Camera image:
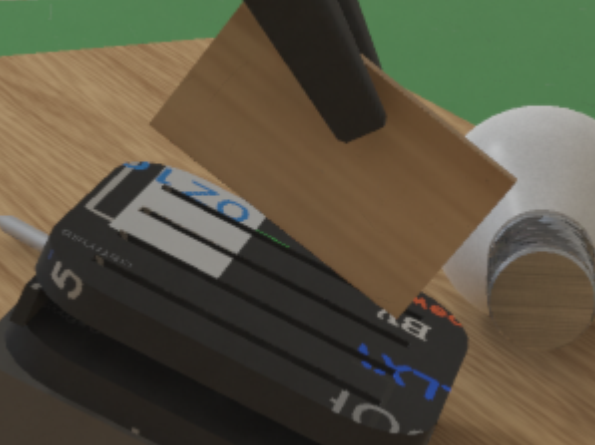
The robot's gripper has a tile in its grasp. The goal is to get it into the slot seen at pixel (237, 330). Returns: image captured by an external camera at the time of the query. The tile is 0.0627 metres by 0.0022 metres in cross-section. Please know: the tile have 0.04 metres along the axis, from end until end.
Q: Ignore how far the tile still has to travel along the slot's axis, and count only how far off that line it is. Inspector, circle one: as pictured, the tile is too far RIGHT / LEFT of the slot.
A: Left

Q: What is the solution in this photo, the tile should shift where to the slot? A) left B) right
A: B

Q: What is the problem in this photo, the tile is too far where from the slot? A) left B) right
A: A

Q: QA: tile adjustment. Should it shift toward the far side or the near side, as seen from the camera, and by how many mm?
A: Near side, 8.6 mm

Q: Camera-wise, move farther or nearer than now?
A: Nearer

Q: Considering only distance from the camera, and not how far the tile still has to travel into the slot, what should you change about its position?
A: Move it closer to the camera

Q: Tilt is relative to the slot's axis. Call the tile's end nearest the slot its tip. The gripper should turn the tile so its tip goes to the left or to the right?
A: So the tip goes to the right.

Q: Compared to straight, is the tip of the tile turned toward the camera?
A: No
